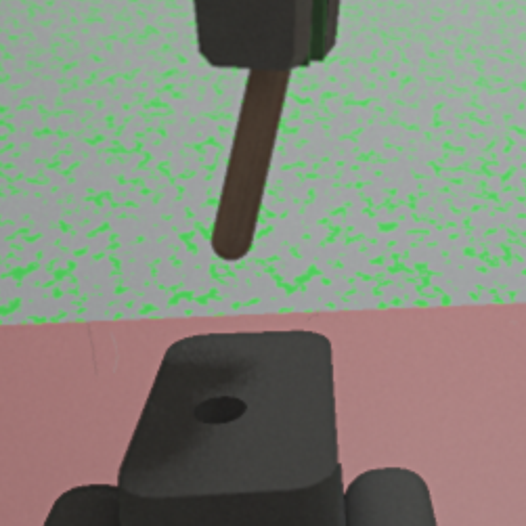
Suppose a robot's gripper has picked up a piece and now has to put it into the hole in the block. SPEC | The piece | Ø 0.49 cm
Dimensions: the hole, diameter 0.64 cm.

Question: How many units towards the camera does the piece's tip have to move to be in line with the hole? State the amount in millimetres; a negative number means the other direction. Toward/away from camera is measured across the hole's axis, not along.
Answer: 0
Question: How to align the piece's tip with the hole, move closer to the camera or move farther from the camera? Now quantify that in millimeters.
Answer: 0 mm
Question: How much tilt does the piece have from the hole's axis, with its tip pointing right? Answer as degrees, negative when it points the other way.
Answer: -14
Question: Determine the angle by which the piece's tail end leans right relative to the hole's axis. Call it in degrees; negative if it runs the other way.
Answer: +14
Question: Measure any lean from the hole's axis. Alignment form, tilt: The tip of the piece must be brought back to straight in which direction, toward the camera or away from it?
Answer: The tip must be brought back 7° away from the camera.
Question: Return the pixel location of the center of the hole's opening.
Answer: (220,409)
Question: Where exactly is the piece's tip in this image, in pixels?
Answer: (227,259)
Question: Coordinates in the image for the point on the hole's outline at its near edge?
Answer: (220,423)
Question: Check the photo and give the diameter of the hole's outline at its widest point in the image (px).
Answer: 54
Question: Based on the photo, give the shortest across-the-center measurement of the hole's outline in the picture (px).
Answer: 27
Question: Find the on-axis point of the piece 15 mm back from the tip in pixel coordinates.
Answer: (255,135)
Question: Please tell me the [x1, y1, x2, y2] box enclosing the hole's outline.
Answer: [193, 396, 246, 424]
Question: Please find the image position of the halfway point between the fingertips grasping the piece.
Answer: (274,61)
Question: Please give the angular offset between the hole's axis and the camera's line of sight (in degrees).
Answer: 61
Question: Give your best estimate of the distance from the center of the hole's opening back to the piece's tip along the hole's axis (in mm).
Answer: 19
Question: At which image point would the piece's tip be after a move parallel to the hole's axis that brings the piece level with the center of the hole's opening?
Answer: (232,407)
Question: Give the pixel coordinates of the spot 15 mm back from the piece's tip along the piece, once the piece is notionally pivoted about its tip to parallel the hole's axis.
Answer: (223,134)
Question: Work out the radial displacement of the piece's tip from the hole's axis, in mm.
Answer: 1
